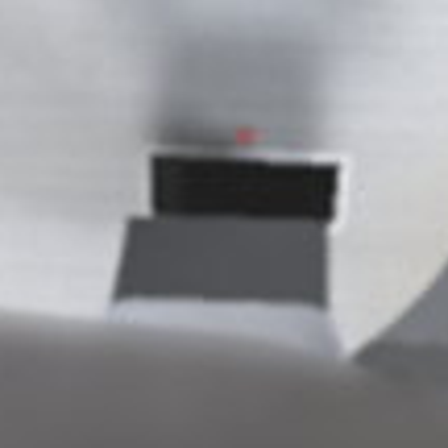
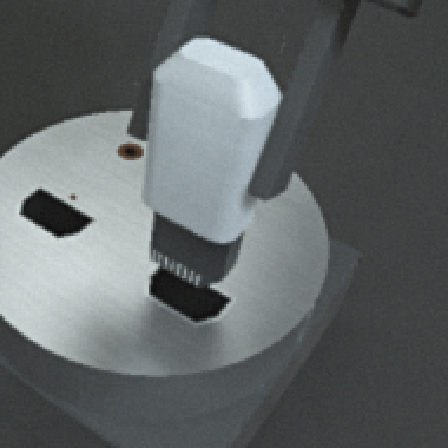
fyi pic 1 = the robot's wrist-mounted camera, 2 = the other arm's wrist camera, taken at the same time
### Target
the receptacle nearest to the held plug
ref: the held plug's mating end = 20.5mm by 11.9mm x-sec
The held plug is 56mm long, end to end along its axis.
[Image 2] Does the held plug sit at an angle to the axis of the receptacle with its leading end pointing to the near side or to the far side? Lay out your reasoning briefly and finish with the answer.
If it were straight, the held plug would be seen about 42° from end-on
It's seen about 44° from end-on
Its tail end leans 44 - 42 = 2° to the far side, so its leading end points to the near side
=> near side
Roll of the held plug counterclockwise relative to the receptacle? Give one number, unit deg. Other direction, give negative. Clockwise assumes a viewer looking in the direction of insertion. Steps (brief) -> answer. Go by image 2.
Across its leading end, its midline runs from (152, 240) to (224, 279)
Matched to the receptacle, that would run from (153, 240) to (223, 280)
So it's rolled about 1° counterclockwise
=> 1
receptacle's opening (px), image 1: (243, 204)
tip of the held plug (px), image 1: (228, 266)
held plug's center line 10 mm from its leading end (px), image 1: (222, 321)
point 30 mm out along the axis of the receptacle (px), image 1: (230, 377)
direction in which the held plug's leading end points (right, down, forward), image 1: [0.06, -0.60, 0.80]
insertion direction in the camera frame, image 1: [0.05, -0.63, 0.77]
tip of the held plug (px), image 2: (187, 259)
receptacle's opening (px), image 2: (185, 294)
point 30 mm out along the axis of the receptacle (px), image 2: (199, 209)
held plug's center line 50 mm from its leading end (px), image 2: (218, 82)
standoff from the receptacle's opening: 12.1 mm
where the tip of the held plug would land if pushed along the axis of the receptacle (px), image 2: (182, 291)
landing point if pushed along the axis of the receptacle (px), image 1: (233, 202)
